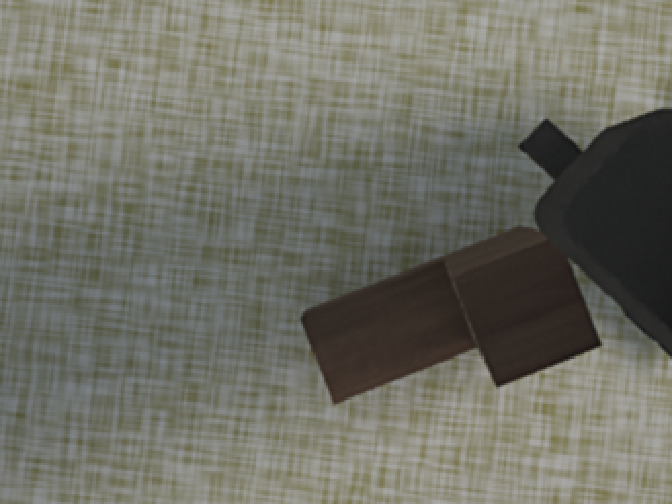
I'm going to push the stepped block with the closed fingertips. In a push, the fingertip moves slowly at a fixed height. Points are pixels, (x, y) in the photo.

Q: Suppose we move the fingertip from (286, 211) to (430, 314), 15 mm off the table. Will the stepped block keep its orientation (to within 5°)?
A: No.
